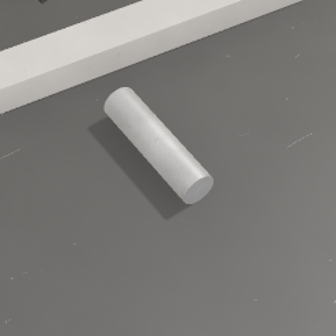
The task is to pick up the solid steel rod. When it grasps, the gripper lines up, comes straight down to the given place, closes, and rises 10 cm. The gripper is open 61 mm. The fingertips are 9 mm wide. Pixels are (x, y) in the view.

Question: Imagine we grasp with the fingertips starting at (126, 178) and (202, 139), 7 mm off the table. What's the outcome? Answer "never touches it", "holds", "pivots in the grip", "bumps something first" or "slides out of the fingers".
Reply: holds
